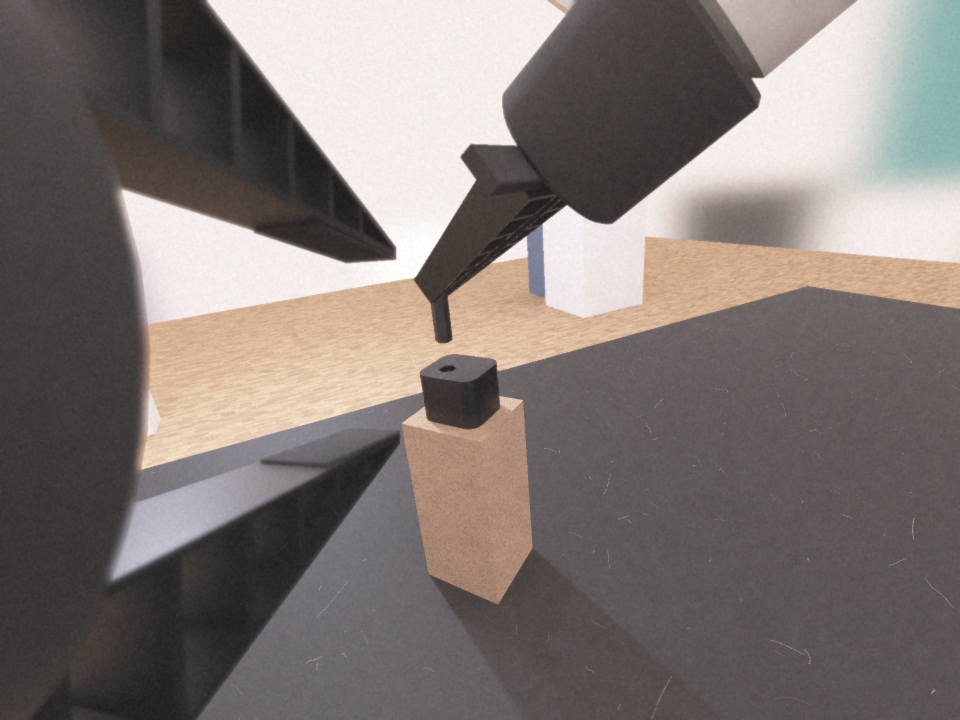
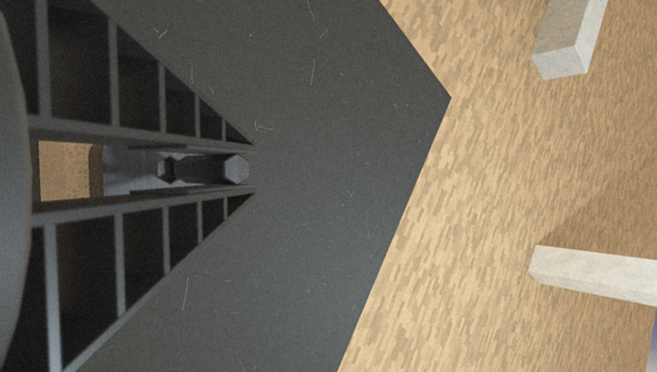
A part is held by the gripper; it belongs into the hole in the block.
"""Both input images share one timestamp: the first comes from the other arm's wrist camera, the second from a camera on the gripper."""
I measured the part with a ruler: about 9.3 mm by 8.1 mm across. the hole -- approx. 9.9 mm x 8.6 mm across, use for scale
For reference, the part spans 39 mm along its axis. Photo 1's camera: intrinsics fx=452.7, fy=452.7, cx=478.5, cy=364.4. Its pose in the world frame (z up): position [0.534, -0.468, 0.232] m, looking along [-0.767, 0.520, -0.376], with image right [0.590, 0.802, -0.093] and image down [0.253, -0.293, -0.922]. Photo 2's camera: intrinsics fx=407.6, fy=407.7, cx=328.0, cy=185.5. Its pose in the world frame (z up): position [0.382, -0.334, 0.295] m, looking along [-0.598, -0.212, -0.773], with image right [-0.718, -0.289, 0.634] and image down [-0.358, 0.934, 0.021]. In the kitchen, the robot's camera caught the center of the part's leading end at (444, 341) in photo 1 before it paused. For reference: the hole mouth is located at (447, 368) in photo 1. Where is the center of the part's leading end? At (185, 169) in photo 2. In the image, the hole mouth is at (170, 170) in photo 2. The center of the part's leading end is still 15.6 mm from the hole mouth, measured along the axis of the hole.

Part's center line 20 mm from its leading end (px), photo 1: (439, 304)
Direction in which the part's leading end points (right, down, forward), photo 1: [0.09, 0.92, 0.37]
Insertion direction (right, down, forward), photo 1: [0.09, 0.92, 0.38]
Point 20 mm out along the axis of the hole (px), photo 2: (189, 169)
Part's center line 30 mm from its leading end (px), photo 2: (223, 169)
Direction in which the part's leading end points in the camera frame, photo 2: [-0.63, -0.03, 0.77]
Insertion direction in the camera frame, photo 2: [-0.63, -0.02, 0.77]
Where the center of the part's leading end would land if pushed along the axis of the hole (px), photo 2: (170, 170)
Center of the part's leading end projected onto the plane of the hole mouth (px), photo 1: (447, 368)
